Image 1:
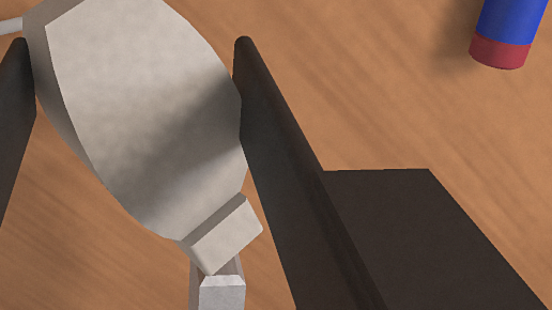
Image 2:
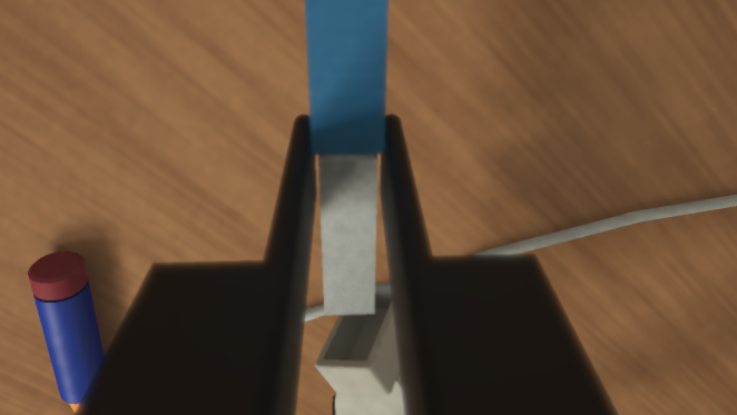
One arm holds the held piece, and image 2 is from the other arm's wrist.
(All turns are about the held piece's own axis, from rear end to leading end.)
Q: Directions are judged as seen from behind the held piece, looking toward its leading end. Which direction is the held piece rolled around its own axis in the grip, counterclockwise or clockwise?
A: counterclockwise
